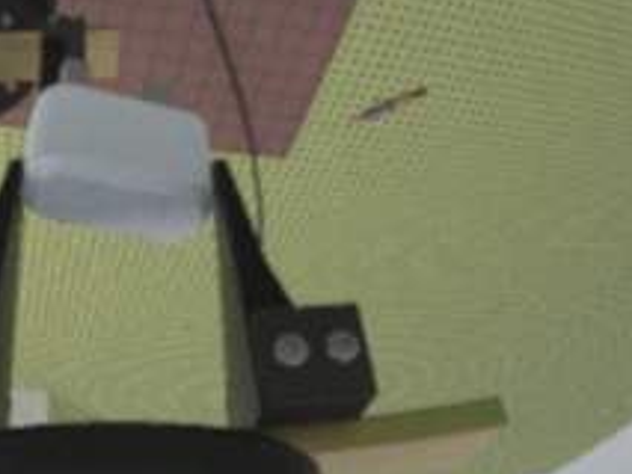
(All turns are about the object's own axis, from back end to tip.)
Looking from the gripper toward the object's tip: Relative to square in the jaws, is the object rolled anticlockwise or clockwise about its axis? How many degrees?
17.8° clockwise
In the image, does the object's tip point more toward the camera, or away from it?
Away
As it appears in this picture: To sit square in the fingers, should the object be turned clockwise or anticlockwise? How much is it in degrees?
17.8° anticlockwise
